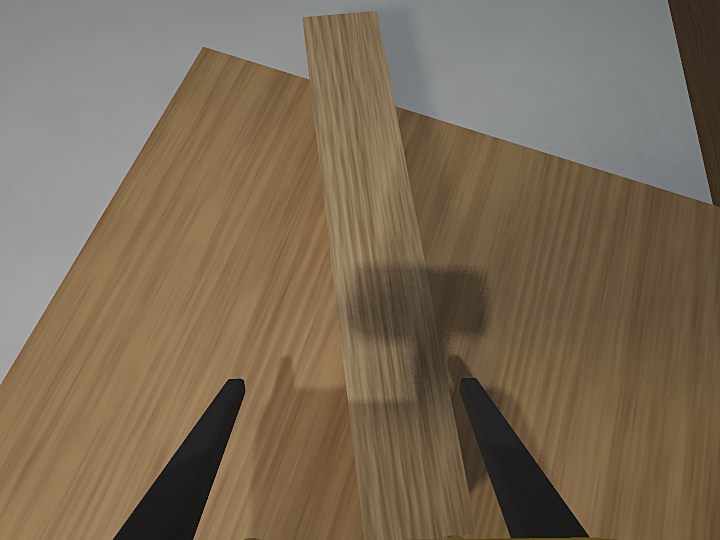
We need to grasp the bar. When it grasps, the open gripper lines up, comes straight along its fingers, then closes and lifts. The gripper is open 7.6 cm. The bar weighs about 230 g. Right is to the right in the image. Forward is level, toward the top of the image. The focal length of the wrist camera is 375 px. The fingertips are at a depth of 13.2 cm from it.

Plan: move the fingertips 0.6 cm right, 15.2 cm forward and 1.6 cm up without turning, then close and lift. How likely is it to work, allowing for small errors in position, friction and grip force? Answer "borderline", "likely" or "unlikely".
unlikely
